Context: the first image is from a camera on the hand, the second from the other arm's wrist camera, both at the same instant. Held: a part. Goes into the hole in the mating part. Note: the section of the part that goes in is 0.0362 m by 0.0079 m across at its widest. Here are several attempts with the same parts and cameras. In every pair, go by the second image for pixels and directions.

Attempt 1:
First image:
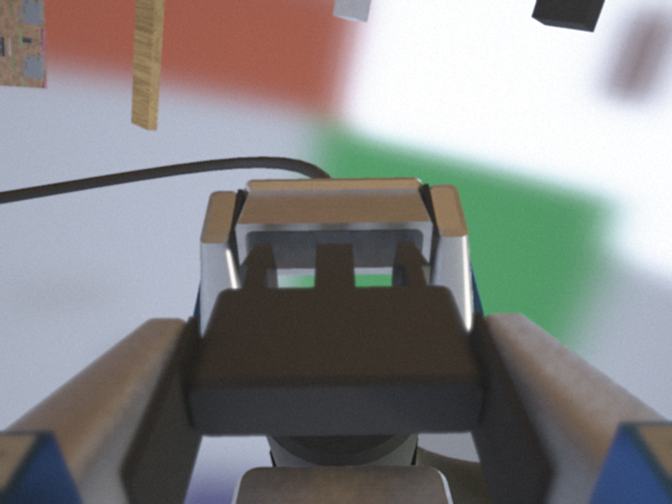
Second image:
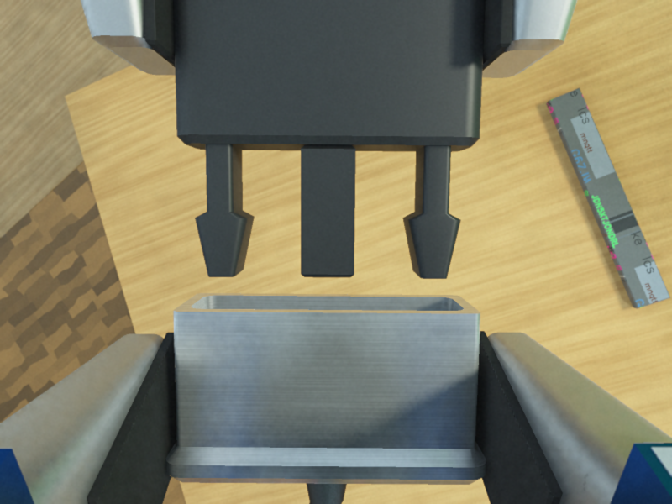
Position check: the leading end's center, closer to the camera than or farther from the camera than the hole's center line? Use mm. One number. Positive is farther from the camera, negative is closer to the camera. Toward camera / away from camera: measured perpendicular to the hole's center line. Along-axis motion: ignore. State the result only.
0.0
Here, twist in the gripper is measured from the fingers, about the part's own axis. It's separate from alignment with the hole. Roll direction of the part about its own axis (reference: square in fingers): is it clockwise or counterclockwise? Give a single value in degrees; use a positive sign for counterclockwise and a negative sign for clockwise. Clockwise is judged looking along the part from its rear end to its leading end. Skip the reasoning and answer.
0
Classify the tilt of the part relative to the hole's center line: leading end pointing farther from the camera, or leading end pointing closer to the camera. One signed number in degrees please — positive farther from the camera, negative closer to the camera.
0
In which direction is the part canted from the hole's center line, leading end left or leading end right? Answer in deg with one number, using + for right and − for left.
0
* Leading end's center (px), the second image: (327, 273)
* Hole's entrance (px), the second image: (327, 302)
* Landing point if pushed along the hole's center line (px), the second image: (327, 302)
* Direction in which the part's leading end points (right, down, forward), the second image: [-0.01, 0.99, 0.11]

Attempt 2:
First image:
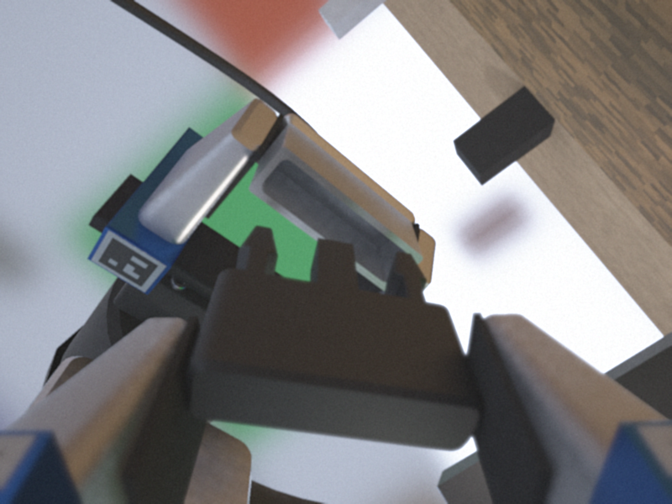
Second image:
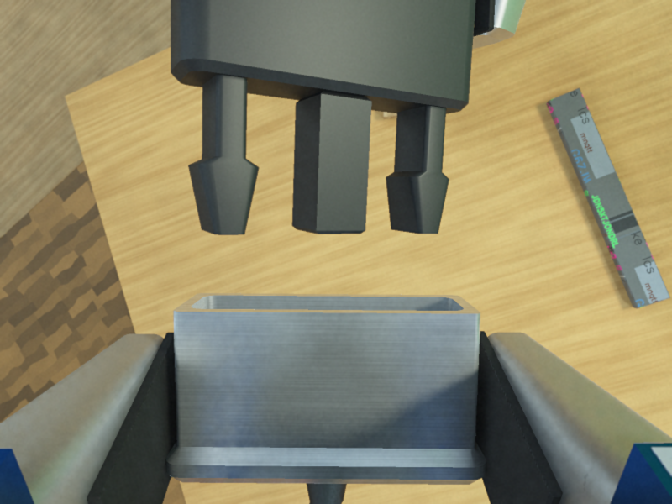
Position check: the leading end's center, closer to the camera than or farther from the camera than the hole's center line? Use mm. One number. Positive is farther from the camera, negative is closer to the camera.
-2.7
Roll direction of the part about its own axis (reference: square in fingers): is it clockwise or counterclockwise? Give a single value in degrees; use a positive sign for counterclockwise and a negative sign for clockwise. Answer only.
-13
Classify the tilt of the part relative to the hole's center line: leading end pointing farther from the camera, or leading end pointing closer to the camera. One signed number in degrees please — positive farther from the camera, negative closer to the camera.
+1
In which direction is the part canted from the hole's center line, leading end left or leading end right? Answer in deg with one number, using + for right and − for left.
-2
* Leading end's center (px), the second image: (327, 231)
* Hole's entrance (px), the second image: (327, 302)
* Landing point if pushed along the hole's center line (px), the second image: (327, 306)
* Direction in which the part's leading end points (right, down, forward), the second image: [-0.04, 0.99, 0.12]

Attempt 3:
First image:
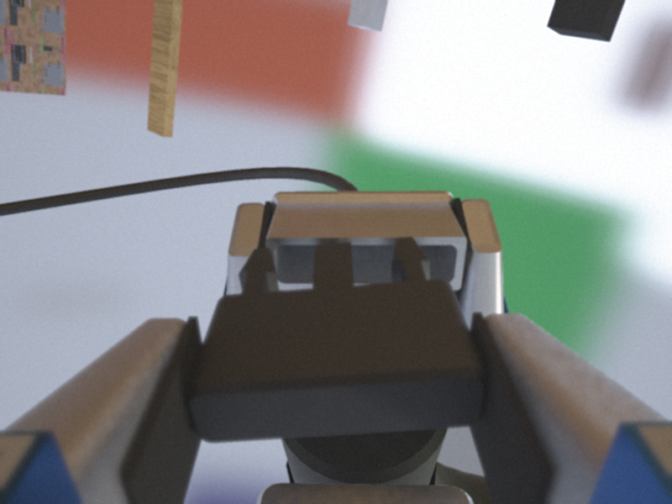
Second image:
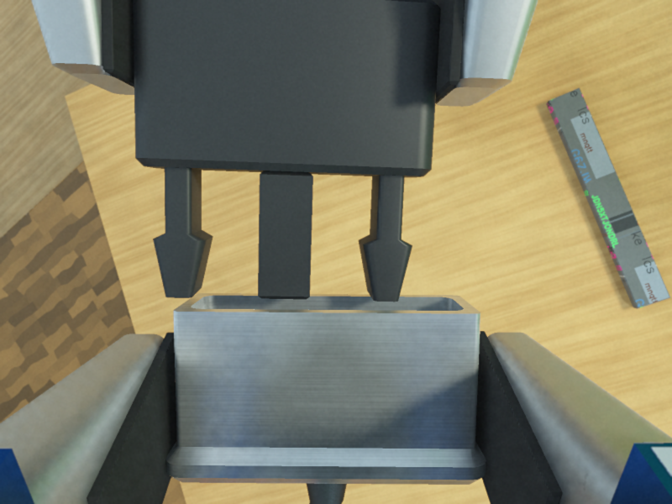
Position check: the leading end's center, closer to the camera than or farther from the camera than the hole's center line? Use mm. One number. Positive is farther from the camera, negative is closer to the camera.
+2.1
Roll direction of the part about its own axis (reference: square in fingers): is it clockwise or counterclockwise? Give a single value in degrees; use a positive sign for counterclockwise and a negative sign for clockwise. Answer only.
+4
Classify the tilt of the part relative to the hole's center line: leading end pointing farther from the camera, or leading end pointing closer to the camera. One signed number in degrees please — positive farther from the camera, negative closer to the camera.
+1
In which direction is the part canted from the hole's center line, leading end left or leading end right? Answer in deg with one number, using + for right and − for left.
-1
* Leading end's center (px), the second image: (284, 293)
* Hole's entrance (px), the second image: (327, 302)
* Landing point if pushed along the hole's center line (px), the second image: (284, 299)
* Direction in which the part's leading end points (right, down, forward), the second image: [-0.03, 0.99, 0.12]

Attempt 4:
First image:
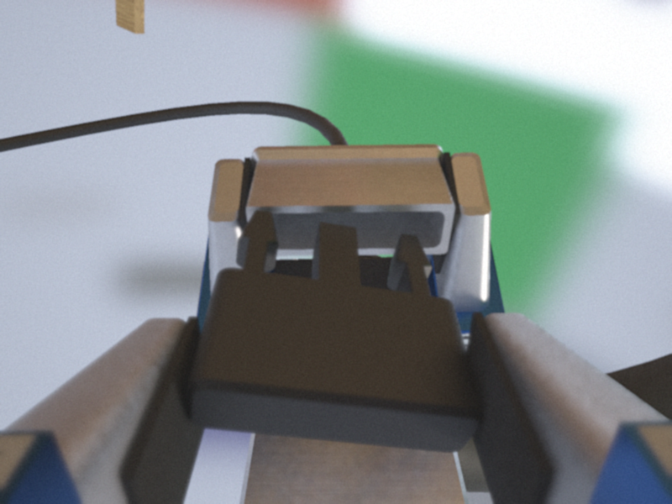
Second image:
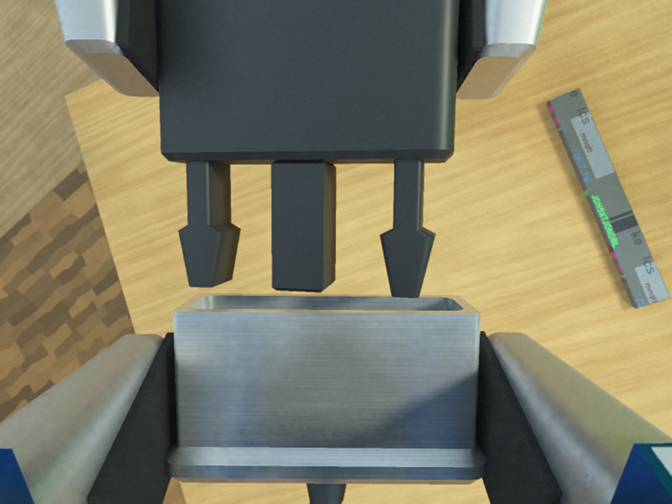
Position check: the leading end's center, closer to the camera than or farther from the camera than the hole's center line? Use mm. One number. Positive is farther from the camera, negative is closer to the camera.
0.0
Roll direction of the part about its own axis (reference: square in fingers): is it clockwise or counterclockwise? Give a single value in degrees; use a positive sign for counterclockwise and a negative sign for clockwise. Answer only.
-12
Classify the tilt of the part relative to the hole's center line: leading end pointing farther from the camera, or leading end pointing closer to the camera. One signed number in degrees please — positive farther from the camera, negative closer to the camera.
0
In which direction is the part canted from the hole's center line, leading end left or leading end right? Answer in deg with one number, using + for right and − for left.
0
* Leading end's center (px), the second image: (305, 287)
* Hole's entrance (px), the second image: (327, 302)
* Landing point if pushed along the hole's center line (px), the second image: (305, 302)
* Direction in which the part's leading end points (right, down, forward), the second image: [-0.01, 0.99, 0.11]

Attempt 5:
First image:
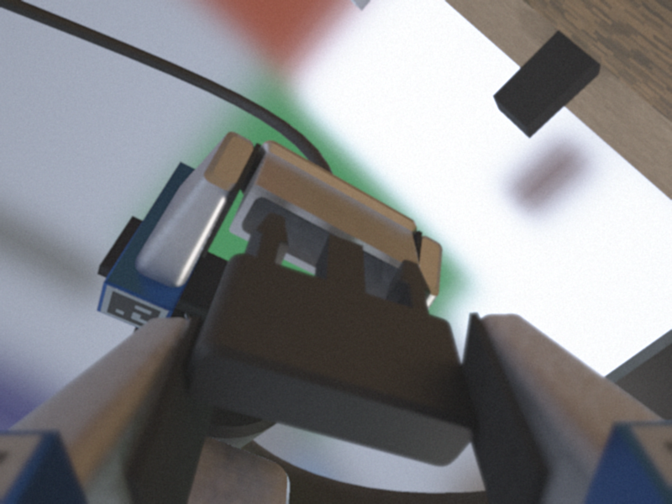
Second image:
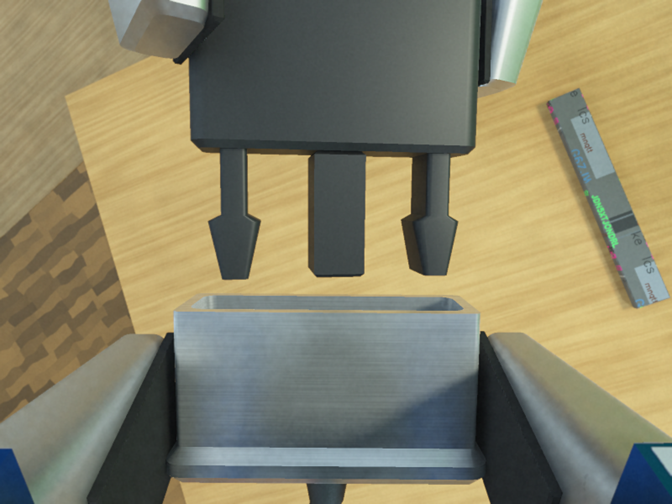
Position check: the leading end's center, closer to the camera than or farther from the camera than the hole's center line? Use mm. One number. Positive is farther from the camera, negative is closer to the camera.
+3.1
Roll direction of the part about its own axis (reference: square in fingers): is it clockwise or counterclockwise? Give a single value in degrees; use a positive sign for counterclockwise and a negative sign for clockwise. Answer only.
-22
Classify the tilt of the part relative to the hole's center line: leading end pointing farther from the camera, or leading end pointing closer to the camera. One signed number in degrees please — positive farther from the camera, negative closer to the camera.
0
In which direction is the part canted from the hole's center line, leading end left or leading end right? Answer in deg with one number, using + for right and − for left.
0
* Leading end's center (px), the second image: (334, 273)
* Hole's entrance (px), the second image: (327, 302)
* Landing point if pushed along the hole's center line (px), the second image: (334, 298)
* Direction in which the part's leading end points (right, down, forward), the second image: [-0.01, 0.99, 0.11]

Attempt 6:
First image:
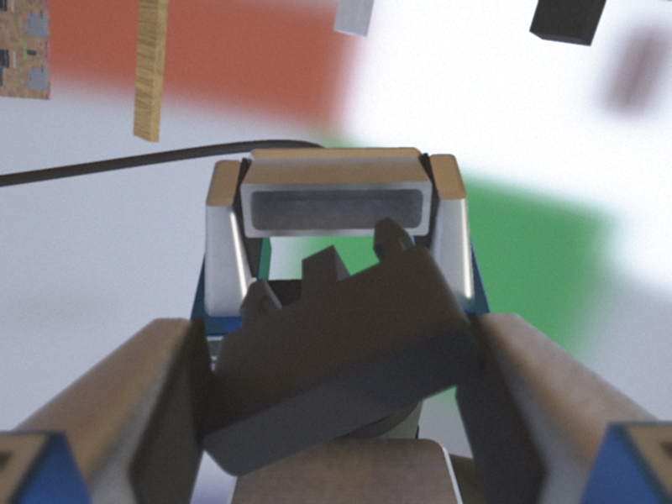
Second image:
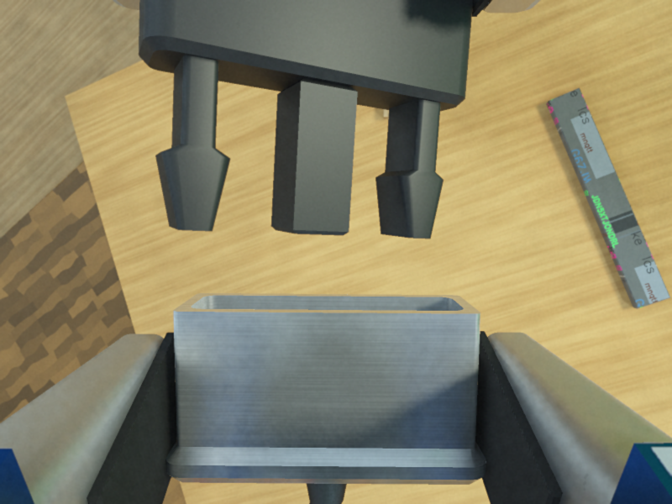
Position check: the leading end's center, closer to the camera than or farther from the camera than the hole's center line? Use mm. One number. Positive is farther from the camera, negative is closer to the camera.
-8.0
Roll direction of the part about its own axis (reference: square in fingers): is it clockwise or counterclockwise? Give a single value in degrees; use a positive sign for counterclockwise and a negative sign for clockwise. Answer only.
+26
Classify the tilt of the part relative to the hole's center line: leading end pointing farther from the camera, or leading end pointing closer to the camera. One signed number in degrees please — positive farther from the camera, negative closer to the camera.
-1
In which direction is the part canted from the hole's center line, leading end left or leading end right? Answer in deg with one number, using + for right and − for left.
-3
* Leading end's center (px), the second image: (308, 233)
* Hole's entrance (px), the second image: (327, 302)
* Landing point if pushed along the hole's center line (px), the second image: (308, 315)
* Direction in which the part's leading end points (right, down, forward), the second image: [-0.06, 0.99, 0.08]
